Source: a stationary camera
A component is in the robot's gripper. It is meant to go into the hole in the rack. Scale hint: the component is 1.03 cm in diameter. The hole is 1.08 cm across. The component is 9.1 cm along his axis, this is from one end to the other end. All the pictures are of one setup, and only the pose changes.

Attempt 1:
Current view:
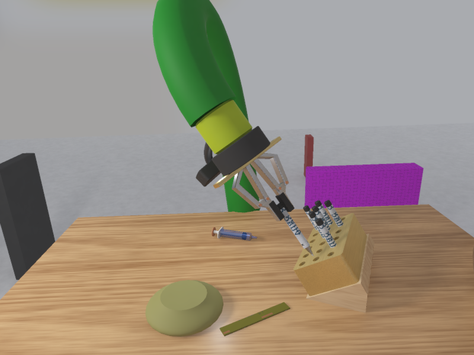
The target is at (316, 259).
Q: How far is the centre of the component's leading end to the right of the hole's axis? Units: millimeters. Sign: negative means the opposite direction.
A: -1.2
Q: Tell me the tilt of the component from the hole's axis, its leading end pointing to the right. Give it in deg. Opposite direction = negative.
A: 4
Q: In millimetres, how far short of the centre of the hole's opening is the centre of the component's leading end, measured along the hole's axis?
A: 5.9 mm

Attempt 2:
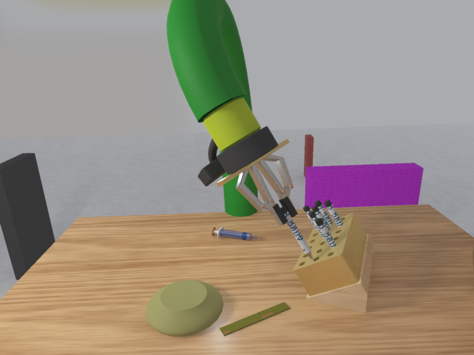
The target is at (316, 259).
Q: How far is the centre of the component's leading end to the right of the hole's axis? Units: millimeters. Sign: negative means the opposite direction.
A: -4.9
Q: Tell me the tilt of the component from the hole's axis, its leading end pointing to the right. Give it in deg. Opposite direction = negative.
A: 0
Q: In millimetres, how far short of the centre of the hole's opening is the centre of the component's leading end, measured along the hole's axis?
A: 0.1 mm

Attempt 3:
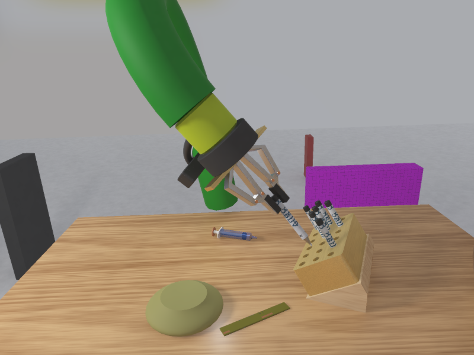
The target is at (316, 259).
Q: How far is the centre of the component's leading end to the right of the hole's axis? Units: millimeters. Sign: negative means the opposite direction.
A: 4.5
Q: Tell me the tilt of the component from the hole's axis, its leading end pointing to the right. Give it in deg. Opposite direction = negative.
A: 7
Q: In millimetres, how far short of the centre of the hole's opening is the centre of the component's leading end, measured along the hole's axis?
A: 22.5 mm

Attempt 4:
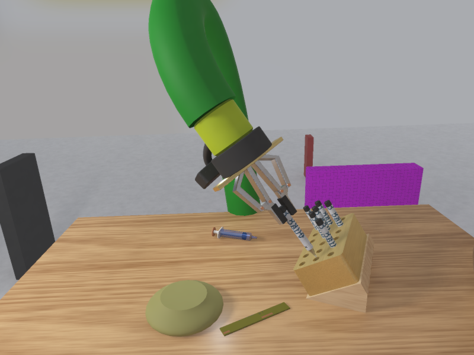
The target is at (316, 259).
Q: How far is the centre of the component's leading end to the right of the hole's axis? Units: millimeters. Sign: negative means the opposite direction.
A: 1.7
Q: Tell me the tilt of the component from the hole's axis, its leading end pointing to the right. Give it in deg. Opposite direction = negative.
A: 5
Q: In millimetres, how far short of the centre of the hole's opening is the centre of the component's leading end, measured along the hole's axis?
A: 3.0 mm

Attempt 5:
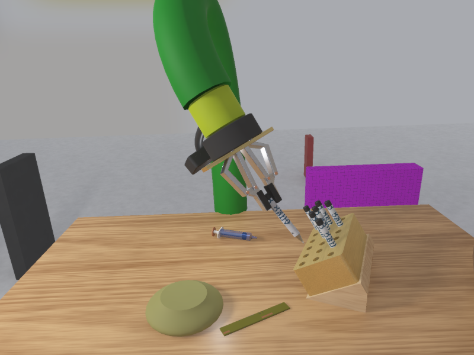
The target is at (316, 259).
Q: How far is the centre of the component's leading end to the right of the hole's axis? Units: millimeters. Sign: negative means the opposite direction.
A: -3.6
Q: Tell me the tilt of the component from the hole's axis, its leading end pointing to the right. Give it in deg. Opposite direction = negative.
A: 8
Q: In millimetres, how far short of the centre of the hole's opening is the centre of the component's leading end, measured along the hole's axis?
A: 27.9 mm

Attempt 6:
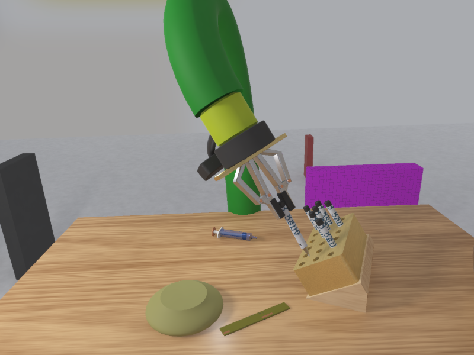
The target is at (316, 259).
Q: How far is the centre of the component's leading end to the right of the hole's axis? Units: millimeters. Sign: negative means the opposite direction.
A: -6.2
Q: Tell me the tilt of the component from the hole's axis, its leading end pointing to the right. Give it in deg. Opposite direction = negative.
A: -2
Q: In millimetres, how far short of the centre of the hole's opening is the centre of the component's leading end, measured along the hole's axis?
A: 8.8 mm

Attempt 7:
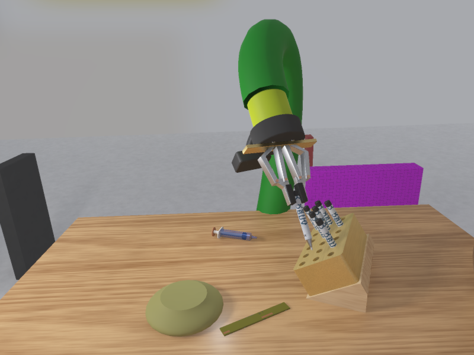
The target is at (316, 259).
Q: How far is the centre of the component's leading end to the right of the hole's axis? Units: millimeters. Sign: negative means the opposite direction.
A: 1.5
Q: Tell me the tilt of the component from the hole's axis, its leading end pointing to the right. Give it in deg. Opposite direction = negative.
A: -14
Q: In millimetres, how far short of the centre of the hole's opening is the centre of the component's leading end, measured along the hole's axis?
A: 15.3 mm

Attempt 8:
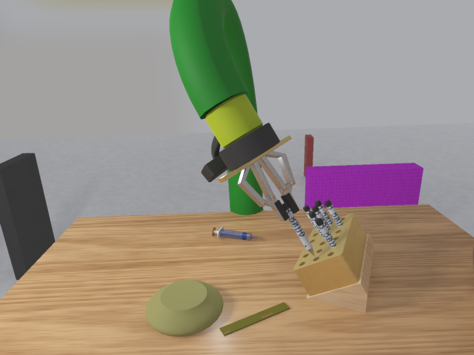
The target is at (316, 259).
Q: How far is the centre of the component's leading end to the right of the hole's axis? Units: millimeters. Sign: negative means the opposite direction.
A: 0.0
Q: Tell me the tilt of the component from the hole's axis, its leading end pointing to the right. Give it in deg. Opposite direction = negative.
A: 0
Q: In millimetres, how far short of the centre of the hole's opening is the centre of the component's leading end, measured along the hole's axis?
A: 2.9 mm
